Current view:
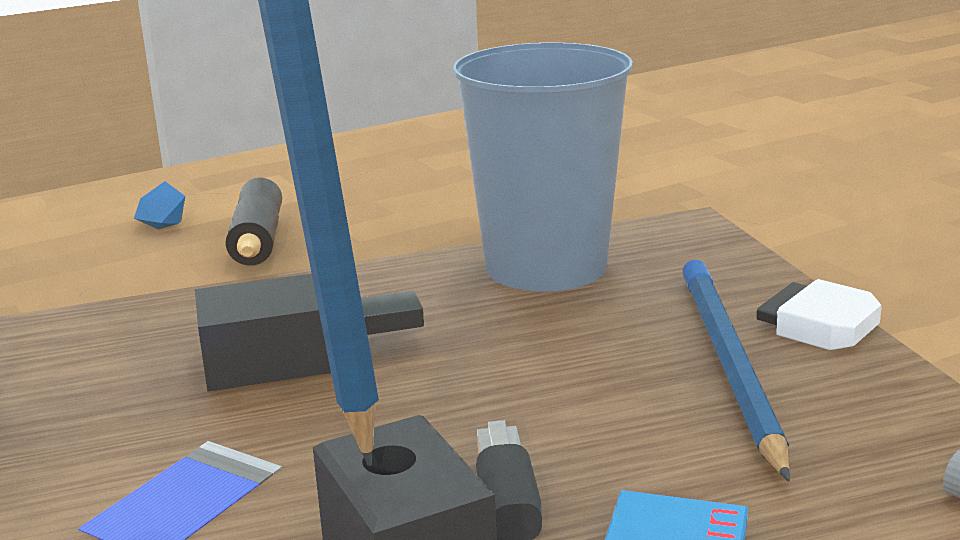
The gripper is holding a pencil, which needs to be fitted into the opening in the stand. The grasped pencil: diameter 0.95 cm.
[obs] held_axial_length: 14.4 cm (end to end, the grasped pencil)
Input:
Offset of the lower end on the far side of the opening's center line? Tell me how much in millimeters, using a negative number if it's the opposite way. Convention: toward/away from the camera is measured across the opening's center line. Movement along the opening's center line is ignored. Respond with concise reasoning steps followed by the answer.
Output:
Lower end at (369, 464), opening at (389, 459)
Gap along the axis ≈ 1.6 mm
Pushed straight in, it lands at (370, 470)
Its miss has a component of 8.9 px nearer to the camera
Scale that way ≈ 2.37 px/mm
Offset = 8.9 / 2.37 = 3.8 mm
=> -3.8

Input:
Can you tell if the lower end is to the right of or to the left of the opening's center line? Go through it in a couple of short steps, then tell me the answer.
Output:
Lower end at (369, 464), opening at (389, 459)
Gap along the axis ≈ 1.6 mm
Pushed straight in, it lands at (370, 470)
Its miss has a component of 19.9 px to the left
Scale that way ≈ 4.37 px/mm
Offset = 19.9 / 4.37 = 4.6 mm
=> left

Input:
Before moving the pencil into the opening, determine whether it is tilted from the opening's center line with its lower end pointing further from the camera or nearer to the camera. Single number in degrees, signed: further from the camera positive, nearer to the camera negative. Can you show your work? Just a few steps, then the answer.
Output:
If it were straight, the pencil would be seen about 58° from end-on
It's seen about 54° from end-on
Its top leans 58 - 54 = 4° nearer to the camera, so its lower end points further from the camera
=> +4

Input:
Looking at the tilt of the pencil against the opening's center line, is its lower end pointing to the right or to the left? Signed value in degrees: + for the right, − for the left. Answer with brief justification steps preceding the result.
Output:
Lower end at (369, 464)
50 mm back along its center line: (334, 273)
If it were straight, that would be at (351, 263)
The difference has a component of 18.4 px to the left
At about 4.79 px/mm, that's 18.4 / 4.79 = 3.8 mm
Its top leans asin(3.8 / 50) = 4° that way, so its lower end points to the right
=> +4
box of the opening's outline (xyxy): [362, 445, 416, 474]
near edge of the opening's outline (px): (390, 474)
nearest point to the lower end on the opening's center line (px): (388, 454)
